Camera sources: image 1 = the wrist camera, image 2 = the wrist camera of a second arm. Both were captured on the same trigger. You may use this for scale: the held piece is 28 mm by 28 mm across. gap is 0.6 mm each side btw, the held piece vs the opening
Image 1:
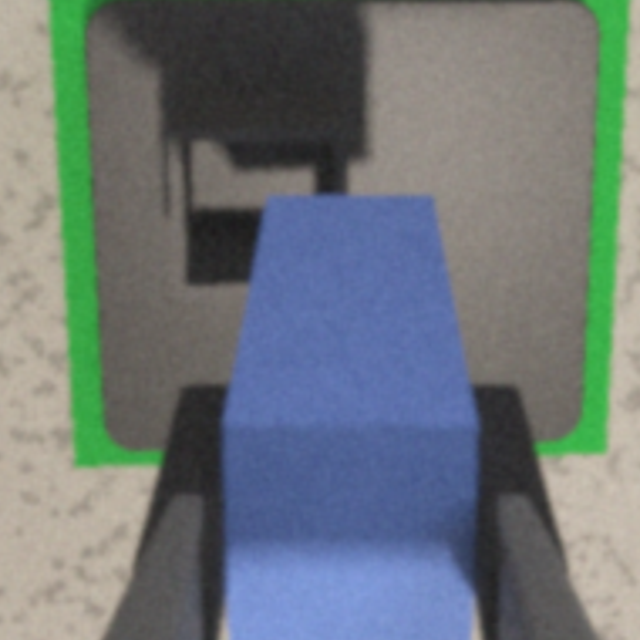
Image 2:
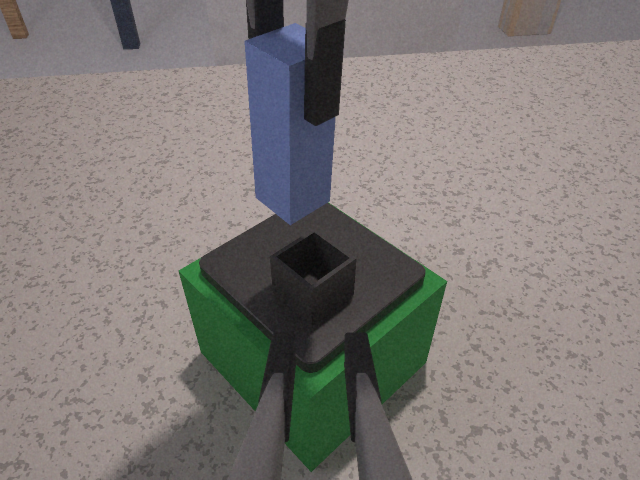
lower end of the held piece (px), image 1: (350, 272)
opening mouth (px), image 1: (259, 214)
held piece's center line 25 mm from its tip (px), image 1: (350, 328)
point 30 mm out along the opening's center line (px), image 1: (257, 267)
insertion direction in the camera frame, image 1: [-0.05, -0.26, 0.97]
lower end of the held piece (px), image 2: (292, 199)
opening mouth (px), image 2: (313, 257)
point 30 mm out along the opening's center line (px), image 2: (312, 216)
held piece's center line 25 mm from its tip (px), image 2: (292, 161)
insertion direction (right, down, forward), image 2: [0.00, 0.72, 0.69]
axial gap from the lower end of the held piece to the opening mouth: 31.7 mm
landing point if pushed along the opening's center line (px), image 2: (294, 242)
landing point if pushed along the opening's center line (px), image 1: (341, 215)
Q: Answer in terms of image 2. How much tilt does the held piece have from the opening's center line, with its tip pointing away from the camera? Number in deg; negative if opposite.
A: 2.3
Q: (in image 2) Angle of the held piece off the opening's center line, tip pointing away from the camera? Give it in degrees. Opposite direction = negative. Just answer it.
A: 2.3
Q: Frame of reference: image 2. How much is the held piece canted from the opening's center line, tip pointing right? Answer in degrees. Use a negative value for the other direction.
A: -1.9
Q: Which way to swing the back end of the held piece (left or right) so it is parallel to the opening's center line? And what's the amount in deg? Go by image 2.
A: 1.9 deg left
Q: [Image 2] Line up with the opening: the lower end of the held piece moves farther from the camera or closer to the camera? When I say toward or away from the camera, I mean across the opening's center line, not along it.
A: closer
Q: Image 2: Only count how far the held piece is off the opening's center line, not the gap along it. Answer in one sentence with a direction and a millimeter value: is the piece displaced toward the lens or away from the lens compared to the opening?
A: It is displaced 12.4 mm away from the lens.
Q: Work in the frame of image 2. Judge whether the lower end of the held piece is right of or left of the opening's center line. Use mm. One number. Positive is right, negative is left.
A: -10.1
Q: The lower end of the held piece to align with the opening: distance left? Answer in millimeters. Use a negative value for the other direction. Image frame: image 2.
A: -10.1
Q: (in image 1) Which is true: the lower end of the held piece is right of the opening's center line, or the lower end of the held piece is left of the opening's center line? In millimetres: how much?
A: 15.9 mm right
